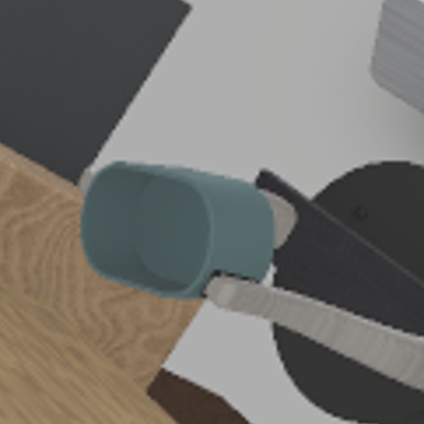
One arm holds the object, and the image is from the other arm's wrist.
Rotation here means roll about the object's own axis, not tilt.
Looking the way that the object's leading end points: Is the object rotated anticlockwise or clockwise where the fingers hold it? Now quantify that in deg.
18.4° clockwise
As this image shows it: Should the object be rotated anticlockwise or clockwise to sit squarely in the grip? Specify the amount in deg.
18.4° clockwise
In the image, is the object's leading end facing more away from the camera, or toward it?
Toward
